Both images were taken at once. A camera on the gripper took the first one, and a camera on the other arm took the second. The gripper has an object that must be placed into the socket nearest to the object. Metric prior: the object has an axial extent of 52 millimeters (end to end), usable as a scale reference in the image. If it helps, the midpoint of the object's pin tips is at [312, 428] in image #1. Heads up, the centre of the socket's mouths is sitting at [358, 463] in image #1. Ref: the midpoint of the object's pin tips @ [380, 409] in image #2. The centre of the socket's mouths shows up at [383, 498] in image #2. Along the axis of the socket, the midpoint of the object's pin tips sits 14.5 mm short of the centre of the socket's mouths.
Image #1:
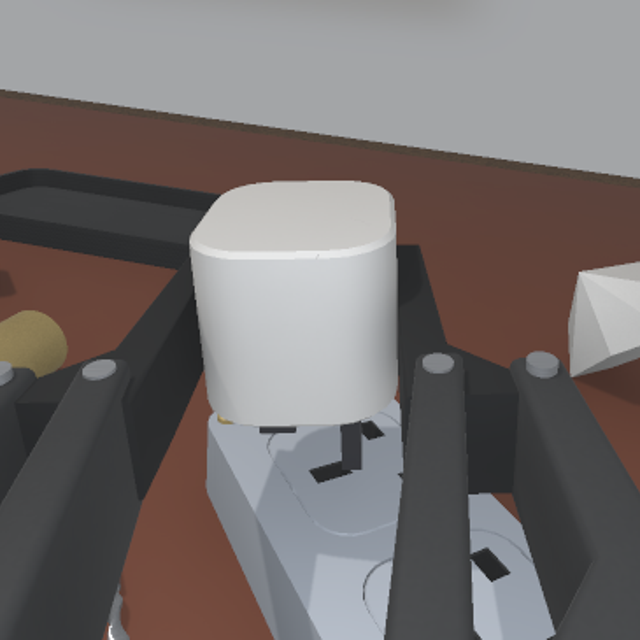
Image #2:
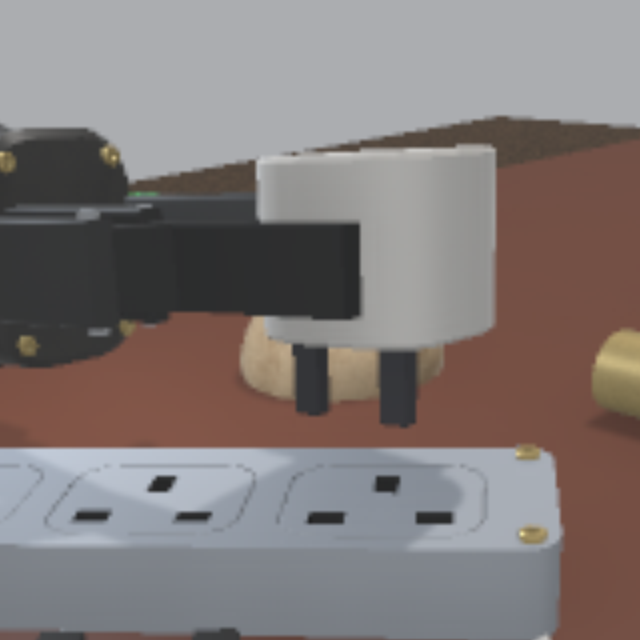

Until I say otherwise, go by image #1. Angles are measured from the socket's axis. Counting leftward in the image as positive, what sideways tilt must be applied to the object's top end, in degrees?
-6°
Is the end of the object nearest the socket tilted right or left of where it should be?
right
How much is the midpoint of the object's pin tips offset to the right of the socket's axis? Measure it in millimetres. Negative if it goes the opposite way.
-11.5
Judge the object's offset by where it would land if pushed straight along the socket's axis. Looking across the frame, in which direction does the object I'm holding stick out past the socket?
To the left.
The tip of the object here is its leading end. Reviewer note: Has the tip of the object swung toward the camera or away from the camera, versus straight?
The tip has swung 4° away from the camera.
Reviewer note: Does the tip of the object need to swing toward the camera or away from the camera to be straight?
The tip needs to swing 4° toward the camera.
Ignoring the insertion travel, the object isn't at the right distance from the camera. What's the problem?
It's too close to the camera.
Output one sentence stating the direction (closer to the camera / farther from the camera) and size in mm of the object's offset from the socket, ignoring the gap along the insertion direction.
The object is 8.2 mm closer to the camera.
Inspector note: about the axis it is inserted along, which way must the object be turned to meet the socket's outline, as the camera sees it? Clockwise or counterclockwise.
counterclockwise
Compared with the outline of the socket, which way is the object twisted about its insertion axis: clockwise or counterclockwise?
It's twisted clockwise.
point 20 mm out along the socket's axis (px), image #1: [365, 391]
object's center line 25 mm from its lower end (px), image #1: [306, 331]
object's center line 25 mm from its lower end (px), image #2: [378, 291]
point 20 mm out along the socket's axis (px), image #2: [381, 408]
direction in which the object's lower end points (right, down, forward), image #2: [0.05, 0.94, 0.34]
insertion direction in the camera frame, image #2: [0.07, 0.89, 0.46]
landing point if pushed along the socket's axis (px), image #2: [382, 472]
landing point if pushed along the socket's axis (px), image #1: [308, 482]
